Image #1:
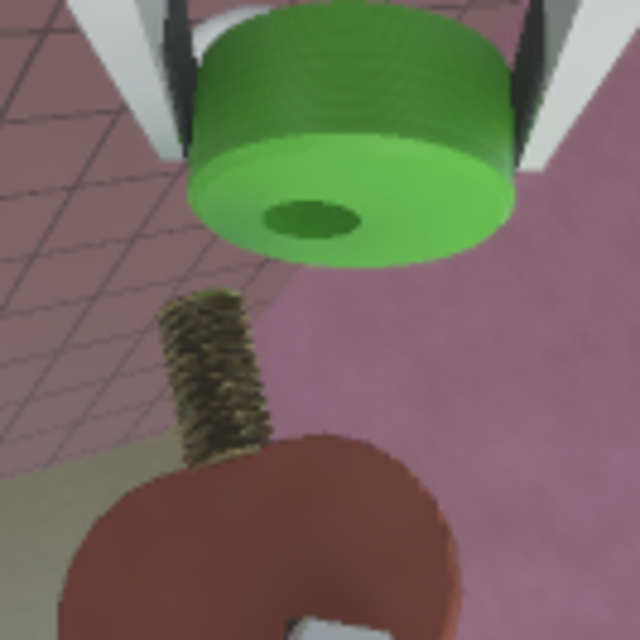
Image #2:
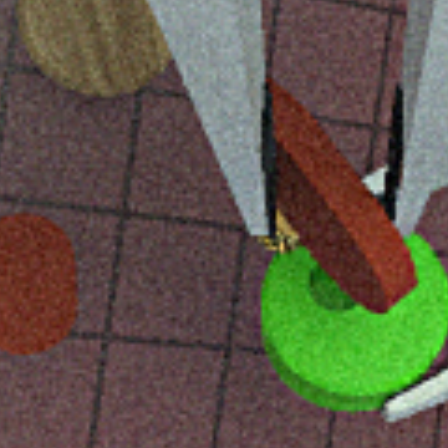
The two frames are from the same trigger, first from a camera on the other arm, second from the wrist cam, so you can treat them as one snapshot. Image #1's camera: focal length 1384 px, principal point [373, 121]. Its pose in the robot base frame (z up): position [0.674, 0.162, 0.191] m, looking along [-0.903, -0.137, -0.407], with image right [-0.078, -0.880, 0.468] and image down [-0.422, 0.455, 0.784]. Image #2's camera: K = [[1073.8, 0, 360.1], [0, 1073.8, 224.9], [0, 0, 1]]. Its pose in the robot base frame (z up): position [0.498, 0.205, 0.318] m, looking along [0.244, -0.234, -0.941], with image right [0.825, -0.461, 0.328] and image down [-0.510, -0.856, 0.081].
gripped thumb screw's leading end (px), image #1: [200, 306]
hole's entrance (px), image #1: [311, 220]
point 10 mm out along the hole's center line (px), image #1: [307, 309]
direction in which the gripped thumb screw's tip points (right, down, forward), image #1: [-0.24, -0.86, 0.45]
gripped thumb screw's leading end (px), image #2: [282, 225]
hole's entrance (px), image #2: [337, 283]
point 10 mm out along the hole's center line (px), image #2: [341, 265]
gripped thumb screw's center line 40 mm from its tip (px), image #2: [328, 185]
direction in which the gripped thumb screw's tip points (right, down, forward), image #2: [-0.23, 0.14, 0.96]
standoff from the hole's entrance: 8.2 mm
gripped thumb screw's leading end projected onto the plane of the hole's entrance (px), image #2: [281, 241]
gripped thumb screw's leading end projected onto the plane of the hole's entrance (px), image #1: [206, 235]
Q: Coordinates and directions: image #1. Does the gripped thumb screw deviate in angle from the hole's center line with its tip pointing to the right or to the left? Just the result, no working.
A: left
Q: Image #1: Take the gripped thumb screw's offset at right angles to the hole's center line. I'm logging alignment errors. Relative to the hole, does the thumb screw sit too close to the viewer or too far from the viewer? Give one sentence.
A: It sits too far from the viewer.
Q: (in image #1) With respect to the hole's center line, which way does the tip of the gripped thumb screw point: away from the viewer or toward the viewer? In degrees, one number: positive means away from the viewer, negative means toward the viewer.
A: 3
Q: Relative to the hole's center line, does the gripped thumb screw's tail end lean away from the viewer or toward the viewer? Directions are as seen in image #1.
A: toward
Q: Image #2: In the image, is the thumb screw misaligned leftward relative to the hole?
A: Yes
